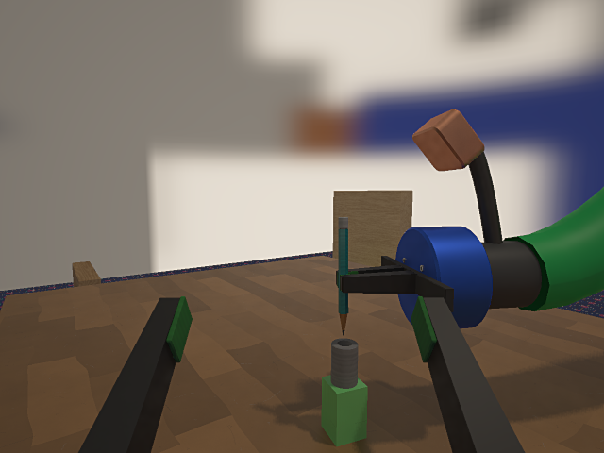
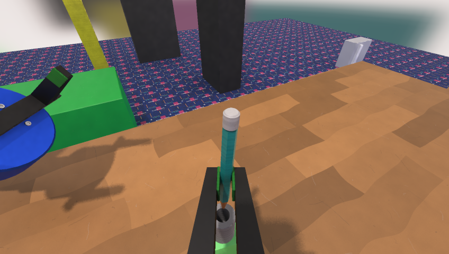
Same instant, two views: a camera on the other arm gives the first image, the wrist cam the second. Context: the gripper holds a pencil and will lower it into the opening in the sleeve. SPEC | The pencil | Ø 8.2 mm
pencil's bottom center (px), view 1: (343,335)
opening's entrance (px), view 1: (344,343)
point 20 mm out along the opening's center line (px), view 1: (345,319)
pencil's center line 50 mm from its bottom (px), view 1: (343,274)
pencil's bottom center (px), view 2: (223,210)
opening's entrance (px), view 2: (222,215)
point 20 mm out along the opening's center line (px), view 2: (222,202)
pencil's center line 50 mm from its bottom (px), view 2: (226,172)
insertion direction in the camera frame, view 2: [0.00, 0.76, 0.65]
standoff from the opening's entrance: 6.4 mm
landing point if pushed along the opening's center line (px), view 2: (223,213)
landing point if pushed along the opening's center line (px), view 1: (343,343)
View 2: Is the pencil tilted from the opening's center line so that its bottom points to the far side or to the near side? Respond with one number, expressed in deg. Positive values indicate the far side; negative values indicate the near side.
0
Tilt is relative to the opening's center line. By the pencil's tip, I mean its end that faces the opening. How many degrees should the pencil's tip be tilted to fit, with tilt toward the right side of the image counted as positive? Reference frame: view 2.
3°
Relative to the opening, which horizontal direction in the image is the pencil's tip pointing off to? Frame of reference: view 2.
Left
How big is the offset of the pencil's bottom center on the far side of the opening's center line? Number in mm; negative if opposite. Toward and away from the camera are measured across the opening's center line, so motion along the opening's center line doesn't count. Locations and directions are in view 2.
1.0
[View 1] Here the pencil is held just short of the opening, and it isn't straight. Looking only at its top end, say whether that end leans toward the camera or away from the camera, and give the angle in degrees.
Away from the camera, 3°
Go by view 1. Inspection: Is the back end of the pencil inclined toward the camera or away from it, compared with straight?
The back end is inclined 3° away from the camera.
